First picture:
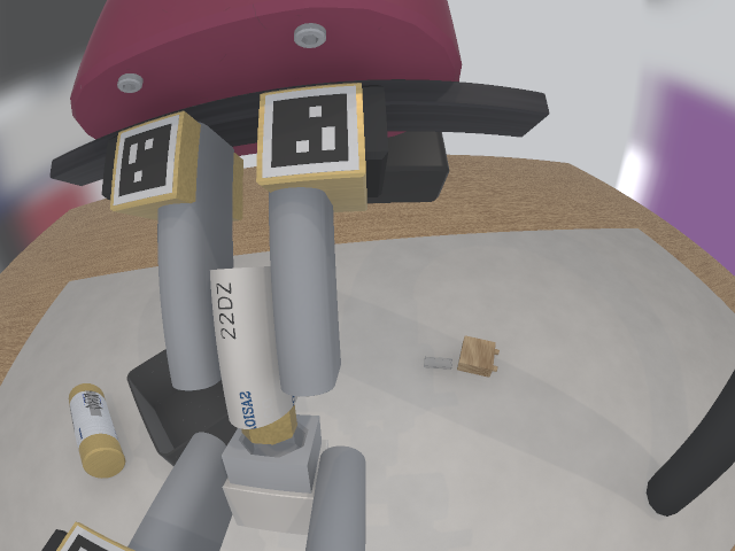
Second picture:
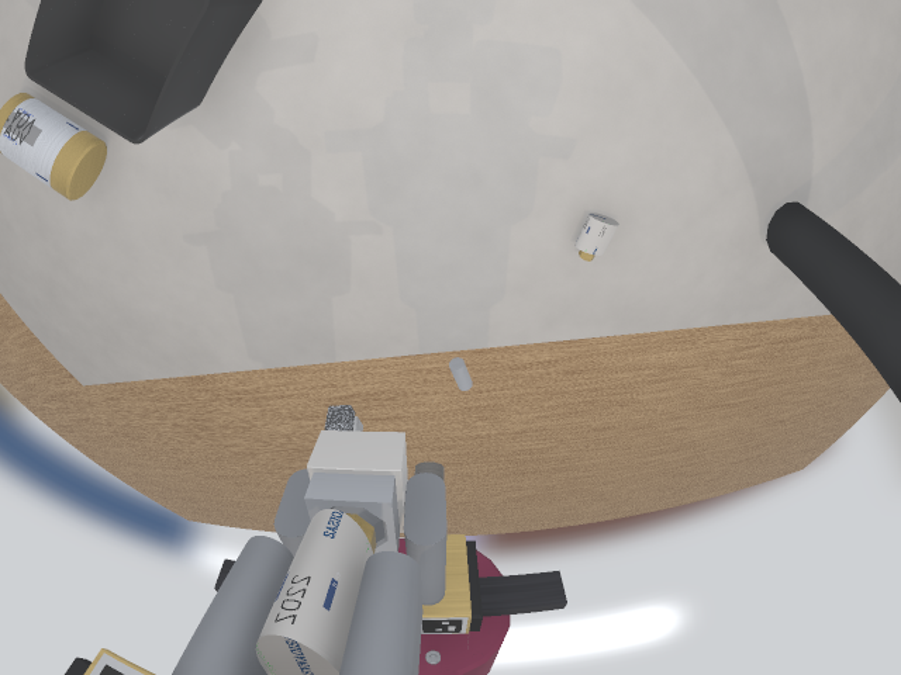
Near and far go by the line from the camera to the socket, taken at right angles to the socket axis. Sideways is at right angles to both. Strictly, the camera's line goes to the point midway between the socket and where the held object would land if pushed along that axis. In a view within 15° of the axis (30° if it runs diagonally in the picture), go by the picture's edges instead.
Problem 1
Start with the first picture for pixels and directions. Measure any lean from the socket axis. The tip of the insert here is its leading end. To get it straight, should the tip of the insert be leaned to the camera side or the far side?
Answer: Lean it 7° to the far side.

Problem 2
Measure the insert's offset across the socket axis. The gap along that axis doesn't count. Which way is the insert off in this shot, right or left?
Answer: It's off to the left.
